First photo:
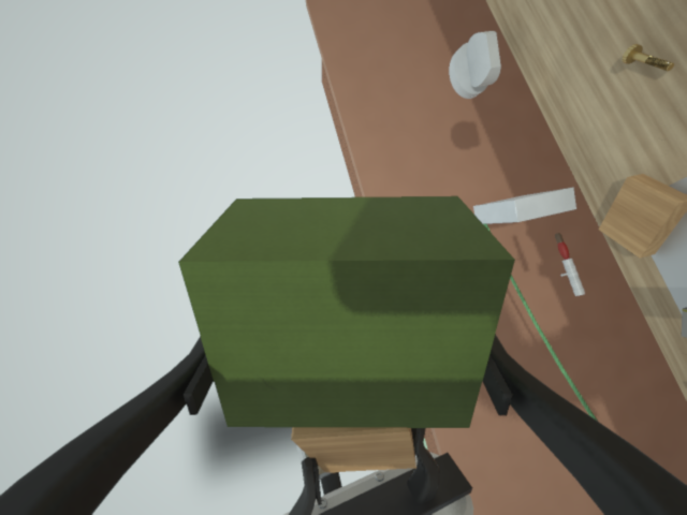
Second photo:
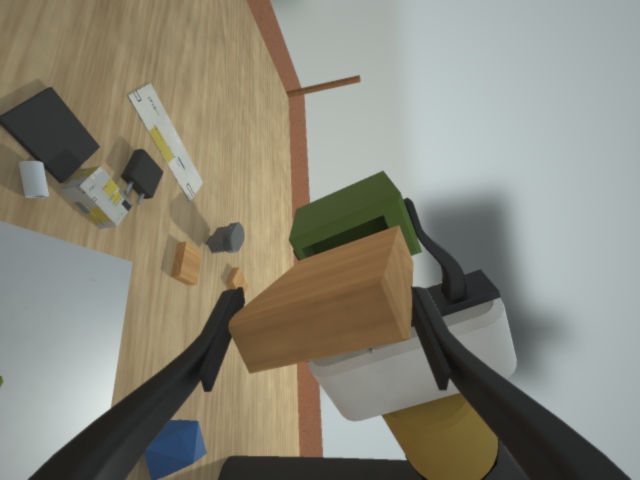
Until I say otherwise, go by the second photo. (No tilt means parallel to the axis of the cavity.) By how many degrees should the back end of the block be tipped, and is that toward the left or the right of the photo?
14°, toward the right.
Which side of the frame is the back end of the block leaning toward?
Left
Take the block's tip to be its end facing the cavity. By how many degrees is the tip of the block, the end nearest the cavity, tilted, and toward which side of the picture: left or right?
14° to the right
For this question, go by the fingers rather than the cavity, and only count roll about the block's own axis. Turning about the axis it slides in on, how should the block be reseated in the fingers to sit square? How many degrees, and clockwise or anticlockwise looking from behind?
23 degrees clockwise
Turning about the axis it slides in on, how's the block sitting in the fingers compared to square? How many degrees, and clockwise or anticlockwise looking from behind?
23 degrees anticlockwise
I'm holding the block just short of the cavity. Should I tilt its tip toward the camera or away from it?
Toward the camera.
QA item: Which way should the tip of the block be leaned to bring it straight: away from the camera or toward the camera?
The tip should be leaned 14° toward the camera.
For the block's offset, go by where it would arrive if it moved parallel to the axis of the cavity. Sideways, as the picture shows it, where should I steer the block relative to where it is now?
Further left
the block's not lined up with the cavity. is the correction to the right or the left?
to the left
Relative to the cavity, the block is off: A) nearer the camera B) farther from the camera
A
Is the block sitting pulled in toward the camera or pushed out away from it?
Pulled in toward the camera, 7.6 mm.
